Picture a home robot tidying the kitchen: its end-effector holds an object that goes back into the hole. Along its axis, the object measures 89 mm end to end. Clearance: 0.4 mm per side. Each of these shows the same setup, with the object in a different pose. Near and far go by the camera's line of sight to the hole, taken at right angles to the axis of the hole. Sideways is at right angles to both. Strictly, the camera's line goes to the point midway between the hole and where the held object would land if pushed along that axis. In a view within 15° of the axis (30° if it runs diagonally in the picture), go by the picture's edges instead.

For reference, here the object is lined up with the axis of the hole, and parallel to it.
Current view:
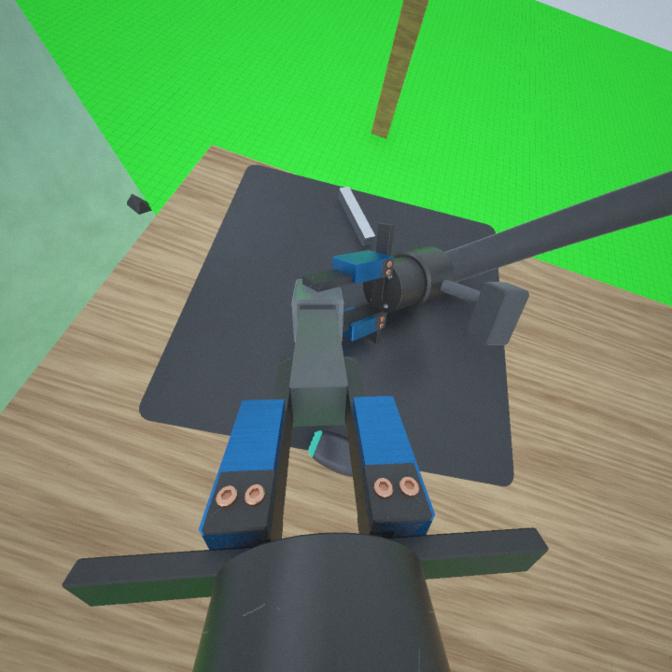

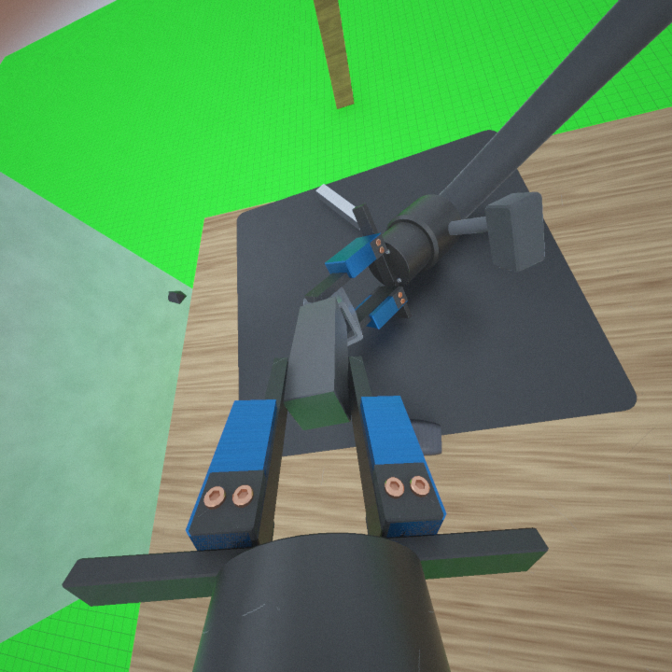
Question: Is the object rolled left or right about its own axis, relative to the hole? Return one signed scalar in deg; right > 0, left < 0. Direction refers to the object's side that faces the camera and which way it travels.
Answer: 9
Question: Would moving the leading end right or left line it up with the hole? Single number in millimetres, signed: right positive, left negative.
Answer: 6
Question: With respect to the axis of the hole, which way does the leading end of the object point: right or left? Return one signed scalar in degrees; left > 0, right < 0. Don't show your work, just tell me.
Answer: -5
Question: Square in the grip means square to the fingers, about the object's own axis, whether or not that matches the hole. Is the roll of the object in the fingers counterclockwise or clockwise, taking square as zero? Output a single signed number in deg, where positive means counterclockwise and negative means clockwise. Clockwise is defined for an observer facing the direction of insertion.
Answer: 20
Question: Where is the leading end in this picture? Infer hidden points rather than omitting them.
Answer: (324, 315)

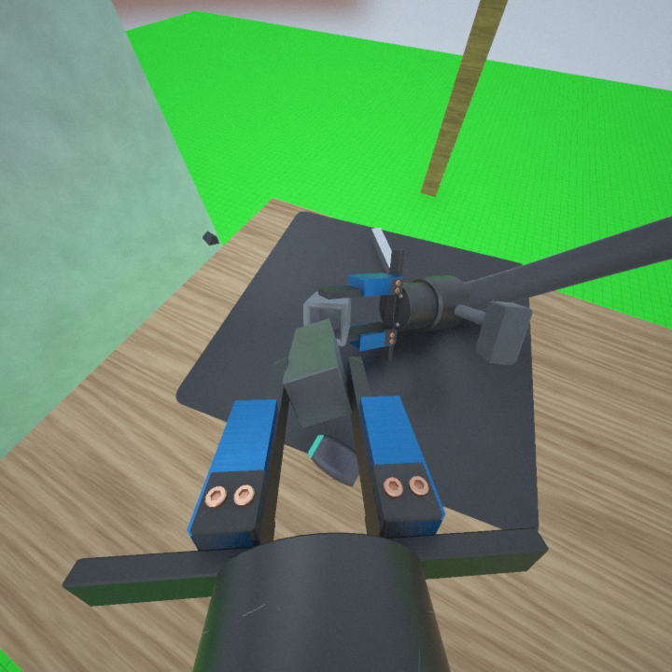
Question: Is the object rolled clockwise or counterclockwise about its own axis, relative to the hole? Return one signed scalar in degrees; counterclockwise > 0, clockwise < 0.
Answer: 19
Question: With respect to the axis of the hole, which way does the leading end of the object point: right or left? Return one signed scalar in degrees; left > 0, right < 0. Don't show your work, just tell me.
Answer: 10
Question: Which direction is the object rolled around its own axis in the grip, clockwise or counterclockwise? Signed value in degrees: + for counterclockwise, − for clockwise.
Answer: 18
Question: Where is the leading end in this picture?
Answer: (318, 339)

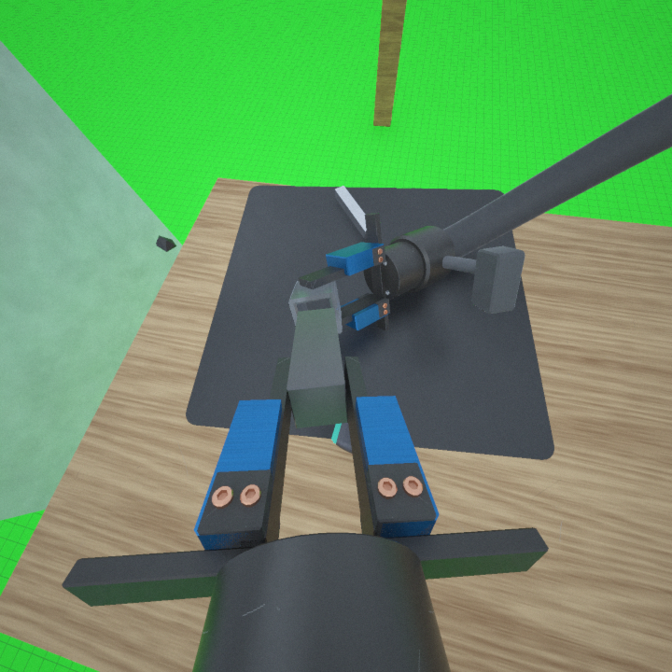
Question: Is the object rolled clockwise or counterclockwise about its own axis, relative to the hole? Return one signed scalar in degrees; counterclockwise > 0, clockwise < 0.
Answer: -5
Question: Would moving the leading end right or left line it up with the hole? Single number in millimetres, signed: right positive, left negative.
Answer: -2
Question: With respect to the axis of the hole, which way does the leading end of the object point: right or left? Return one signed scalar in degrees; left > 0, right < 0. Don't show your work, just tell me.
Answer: 3
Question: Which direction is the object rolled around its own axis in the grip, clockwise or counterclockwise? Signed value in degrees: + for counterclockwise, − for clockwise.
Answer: 6
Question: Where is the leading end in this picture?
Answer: (318, 325)

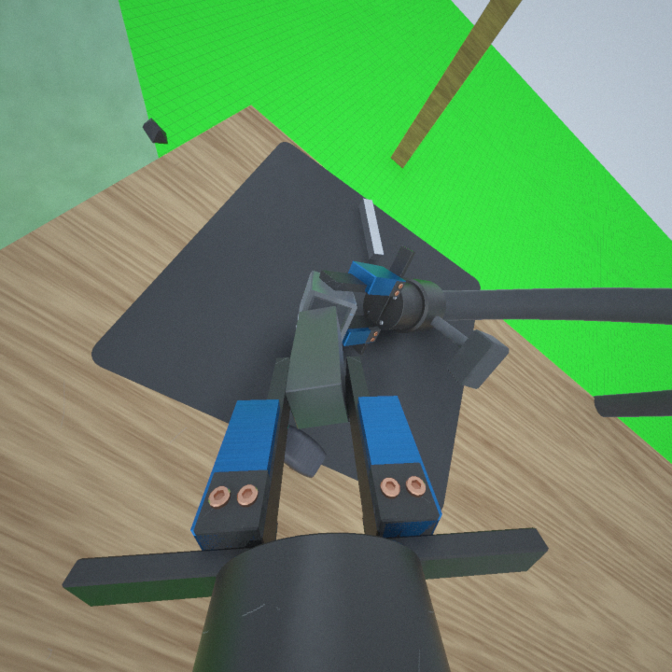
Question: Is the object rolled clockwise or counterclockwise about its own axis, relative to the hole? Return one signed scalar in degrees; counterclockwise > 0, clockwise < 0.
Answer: 30
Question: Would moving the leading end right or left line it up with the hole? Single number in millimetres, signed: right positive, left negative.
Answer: 4
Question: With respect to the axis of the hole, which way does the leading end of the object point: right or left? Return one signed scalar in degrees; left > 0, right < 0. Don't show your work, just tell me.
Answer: -1
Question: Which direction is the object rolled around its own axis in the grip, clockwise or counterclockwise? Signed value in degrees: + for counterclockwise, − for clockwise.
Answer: 11
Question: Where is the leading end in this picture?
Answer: (321, 324)

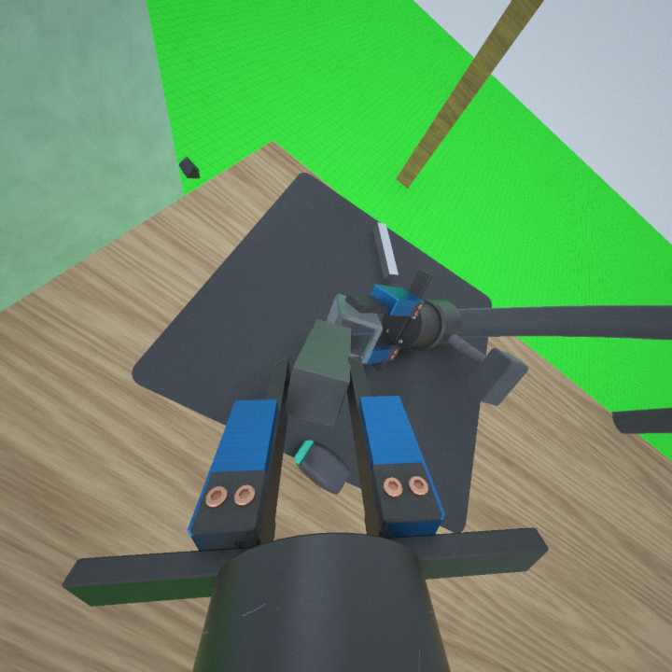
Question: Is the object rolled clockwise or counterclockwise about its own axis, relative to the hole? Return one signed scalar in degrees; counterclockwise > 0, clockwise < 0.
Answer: 5
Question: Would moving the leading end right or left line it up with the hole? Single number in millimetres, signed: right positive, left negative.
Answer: 20
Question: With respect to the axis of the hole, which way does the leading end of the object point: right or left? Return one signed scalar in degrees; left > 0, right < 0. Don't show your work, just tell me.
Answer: -4
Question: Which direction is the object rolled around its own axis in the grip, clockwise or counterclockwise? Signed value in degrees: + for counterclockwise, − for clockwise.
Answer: -15
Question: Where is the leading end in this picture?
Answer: (329, 339)

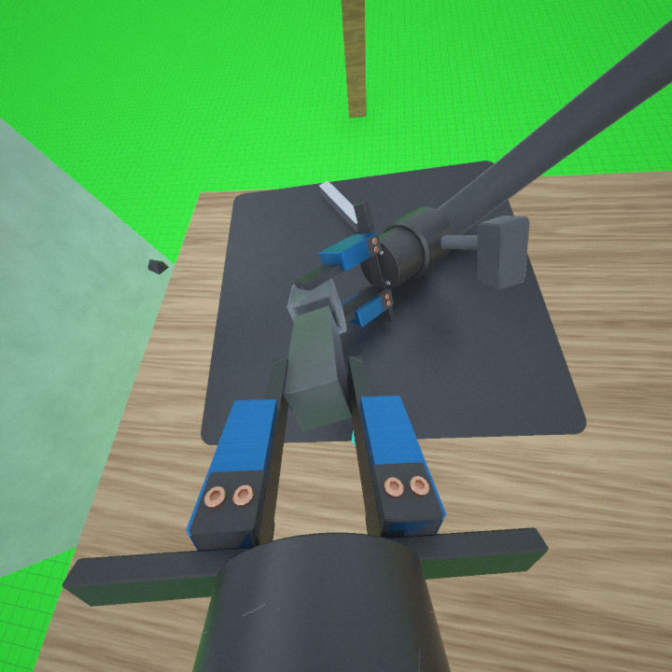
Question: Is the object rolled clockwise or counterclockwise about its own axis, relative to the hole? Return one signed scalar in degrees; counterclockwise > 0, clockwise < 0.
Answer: 0
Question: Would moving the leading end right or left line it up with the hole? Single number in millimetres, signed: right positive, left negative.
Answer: 0
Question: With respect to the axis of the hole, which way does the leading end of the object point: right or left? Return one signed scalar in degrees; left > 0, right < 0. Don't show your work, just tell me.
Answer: 0
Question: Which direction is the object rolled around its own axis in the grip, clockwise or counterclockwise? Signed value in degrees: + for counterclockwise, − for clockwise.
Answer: 19
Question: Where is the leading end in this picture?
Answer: (317, 326)

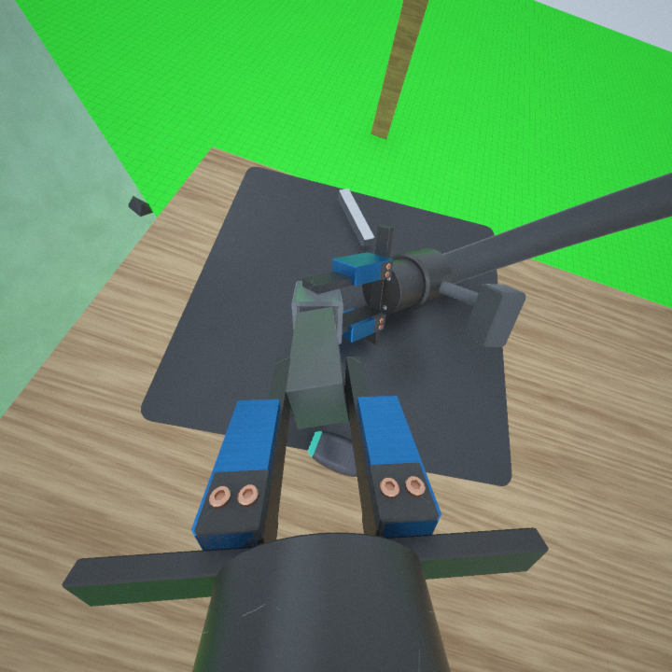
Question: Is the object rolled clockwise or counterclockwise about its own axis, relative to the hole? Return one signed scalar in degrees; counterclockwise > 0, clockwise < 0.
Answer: 10
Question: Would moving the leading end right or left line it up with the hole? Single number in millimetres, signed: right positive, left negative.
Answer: 0
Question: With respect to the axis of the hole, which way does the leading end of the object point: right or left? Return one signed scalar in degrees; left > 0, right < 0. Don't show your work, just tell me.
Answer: 0
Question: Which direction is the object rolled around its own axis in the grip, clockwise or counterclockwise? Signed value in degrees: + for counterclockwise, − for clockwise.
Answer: 10
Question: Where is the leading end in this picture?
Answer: (317, 325)
